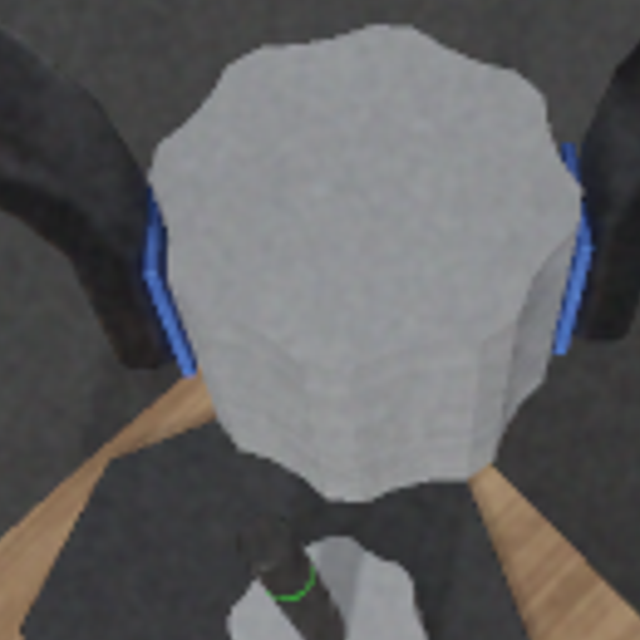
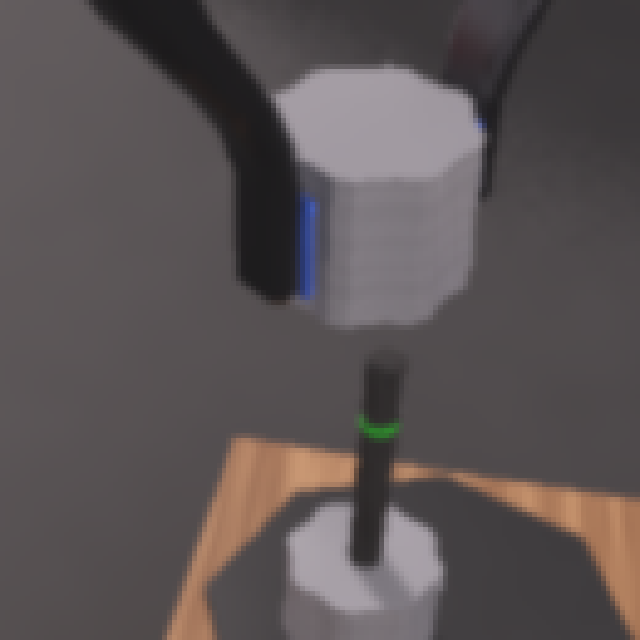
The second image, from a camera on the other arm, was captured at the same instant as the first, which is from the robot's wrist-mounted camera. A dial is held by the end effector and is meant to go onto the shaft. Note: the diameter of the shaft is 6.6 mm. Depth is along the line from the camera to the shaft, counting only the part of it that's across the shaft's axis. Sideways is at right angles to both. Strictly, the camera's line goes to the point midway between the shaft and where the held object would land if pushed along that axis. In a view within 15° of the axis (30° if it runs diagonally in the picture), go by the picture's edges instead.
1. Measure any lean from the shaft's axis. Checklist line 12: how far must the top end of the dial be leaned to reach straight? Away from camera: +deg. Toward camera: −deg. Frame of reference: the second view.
4.1°
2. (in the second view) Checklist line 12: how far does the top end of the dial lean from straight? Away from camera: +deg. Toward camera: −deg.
-4.1°
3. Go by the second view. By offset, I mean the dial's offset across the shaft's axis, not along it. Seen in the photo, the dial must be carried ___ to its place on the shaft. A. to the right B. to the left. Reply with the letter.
A
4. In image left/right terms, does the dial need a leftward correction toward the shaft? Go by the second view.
No
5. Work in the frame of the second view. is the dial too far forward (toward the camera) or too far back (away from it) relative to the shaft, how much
too far forward, 16.2 mm
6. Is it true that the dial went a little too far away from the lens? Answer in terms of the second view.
No
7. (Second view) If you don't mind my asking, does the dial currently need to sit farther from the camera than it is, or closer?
farther
